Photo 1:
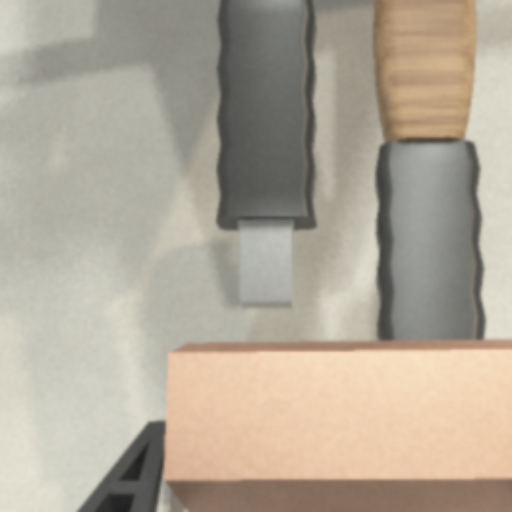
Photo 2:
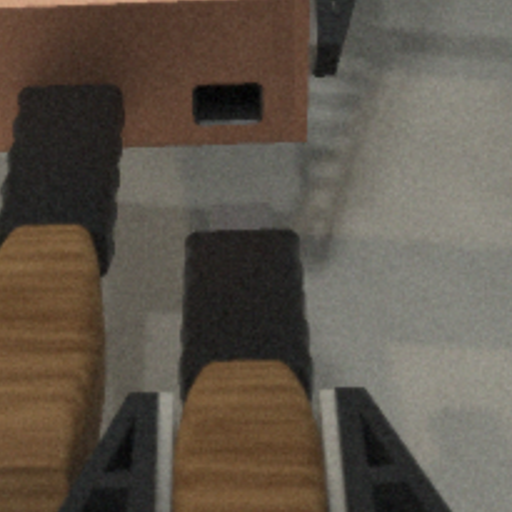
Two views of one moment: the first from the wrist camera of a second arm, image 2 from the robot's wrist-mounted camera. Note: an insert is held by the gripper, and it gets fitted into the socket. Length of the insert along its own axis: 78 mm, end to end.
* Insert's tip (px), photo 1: (266, 305)
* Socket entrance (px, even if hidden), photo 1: (271, 381)
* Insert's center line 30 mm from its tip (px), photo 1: (267, 84)
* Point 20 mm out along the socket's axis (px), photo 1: (272, 231)
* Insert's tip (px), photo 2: (241, 218)
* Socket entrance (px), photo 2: (227, 104)
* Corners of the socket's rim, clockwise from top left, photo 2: (194, 87), (260, 85), (260, 121), (196, 123)
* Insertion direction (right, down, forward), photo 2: [0.03, -0.67, 0.74]
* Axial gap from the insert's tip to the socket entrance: 13.2 mm
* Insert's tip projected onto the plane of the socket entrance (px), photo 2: (239, 158)
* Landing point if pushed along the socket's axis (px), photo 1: (265, 400)
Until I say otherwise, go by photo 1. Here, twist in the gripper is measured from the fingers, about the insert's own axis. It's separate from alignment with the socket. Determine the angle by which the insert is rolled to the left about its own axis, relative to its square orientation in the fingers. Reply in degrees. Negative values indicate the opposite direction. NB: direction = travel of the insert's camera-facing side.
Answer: 0
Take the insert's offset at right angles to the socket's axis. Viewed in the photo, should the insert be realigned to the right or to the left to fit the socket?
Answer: Right
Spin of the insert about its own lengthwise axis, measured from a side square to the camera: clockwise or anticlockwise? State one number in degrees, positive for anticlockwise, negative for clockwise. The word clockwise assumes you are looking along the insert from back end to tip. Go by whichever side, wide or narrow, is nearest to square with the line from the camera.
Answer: -4
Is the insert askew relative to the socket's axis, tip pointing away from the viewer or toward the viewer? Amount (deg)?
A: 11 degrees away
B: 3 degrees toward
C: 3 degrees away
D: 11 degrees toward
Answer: A
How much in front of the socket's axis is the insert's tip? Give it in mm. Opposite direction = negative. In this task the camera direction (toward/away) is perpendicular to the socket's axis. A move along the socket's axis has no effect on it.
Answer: -8.1
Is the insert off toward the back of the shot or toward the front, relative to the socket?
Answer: Toward the back
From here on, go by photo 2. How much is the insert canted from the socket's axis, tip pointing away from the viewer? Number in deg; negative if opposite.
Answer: 11
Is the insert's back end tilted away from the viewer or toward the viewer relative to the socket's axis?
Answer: Toward
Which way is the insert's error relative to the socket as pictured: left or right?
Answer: Right
